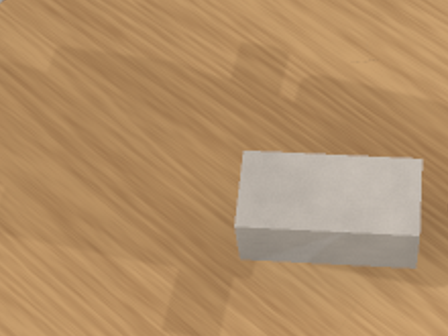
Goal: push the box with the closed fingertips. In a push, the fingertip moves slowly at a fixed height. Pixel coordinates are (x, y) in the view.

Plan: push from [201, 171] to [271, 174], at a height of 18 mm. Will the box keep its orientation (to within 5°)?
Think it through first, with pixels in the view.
In the view, it goes mostly right.
The center of mass is at [330, 209].
The push's line passes above the center of mass.
Pushing right, above the center of mass, turns it clockwise.
Answer: No
